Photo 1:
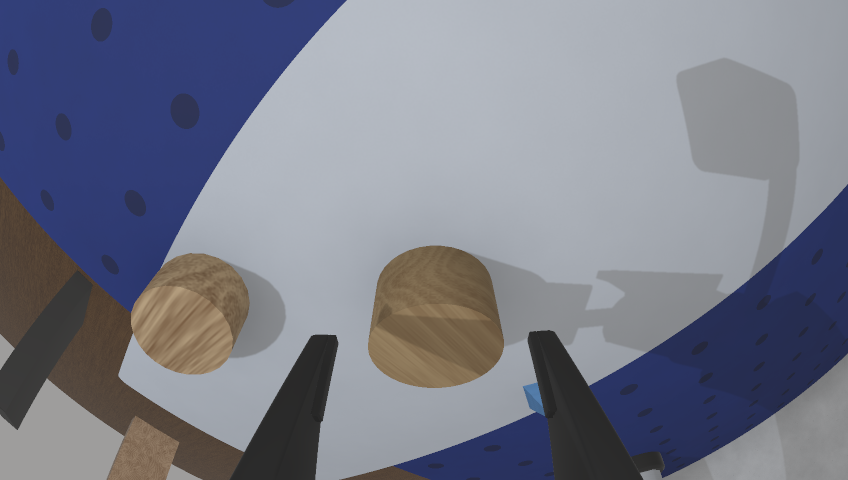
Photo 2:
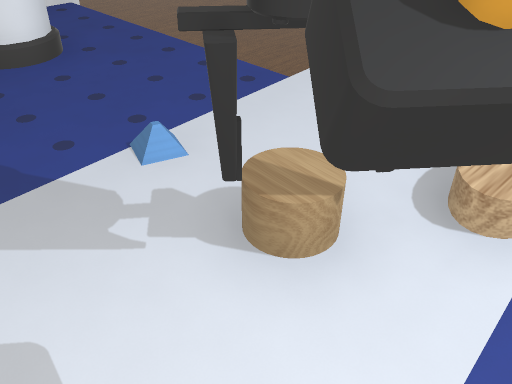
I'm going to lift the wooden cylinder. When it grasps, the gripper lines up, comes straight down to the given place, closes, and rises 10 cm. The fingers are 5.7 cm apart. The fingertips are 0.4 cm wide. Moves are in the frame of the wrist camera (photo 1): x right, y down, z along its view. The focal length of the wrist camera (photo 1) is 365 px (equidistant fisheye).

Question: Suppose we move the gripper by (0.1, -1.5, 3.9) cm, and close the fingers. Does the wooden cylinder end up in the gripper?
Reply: Yes

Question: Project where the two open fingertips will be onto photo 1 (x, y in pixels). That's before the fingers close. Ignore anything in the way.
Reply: (362, 276) and (505, 274)

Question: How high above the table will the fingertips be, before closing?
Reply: 0.6 cm

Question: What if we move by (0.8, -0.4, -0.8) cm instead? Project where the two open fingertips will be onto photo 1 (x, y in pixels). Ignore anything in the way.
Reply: (359, 333) and (563, 326)

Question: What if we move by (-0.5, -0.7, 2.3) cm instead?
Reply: (337, 303) and (496, 301)

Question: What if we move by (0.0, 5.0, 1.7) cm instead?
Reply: (356, 448) and (506, 446)

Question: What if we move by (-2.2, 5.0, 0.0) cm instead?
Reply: (287, 467) and (451, 476)

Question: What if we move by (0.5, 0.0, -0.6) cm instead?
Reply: (349, 344) and (549, 339)

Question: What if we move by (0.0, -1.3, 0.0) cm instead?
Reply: (336, 294) and (529, 291)
